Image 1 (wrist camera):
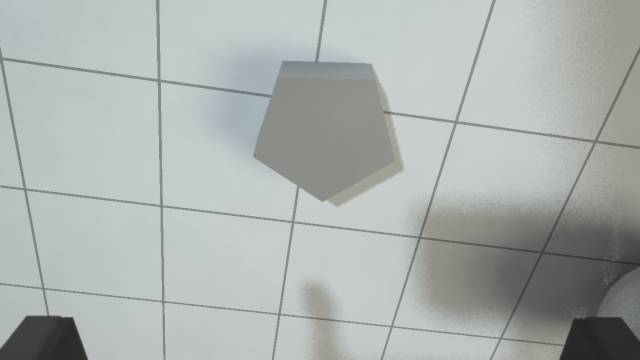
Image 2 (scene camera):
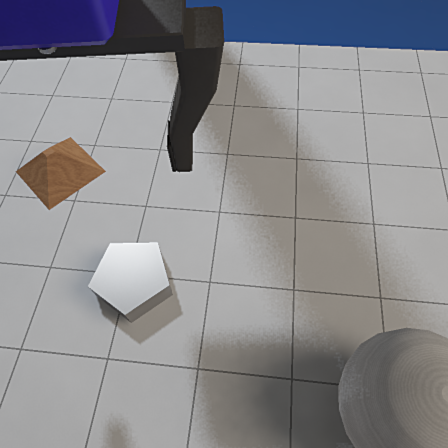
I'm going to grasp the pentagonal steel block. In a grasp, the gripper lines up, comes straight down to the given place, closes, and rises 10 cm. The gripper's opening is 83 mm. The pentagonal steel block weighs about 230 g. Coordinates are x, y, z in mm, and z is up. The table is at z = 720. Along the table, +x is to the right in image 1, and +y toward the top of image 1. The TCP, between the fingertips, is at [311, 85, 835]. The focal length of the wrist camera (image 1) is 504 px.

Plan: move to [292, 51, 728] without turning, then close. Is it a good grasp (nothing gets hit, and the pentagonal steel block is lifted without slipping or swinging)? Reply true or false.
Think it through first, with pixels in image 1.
Open fingertips: [169, 185] and [381, 186]
Their height above the table: 8 mm
Way in: clear.
The fingers overlap it by 9 mm from their tips.
They only catch its edge, so the first finger pushes it aside.
Answer: false

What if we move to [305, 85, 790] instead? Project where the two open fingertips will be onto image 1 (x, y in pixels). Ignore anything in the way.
[136, 202] and [468, 202]

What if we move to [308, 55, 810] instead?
[143, 345] and [479, 346]
